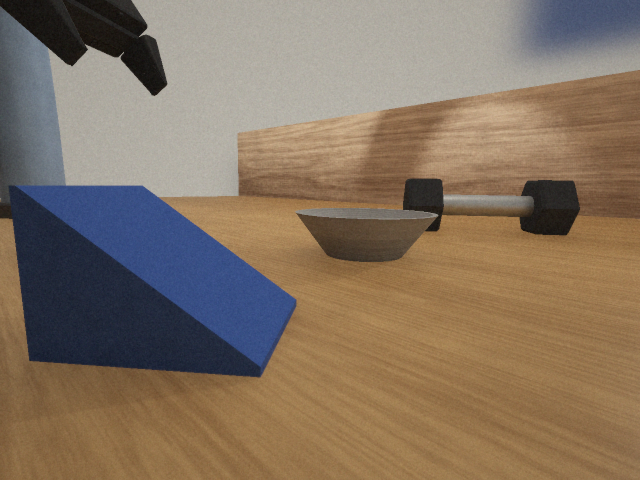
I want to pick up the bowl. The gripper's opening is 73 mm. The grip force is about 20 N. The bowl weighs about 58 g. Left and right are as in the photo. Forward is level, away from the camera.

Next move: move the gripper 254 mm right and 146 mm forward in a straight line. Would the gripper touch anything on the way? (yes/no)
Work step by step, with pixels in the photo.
Path of the gripper's tip: (124, 76) to (421, 118)
Height above the table: 125 mm to 125 mm
Nothing is in the way.
Answer: no
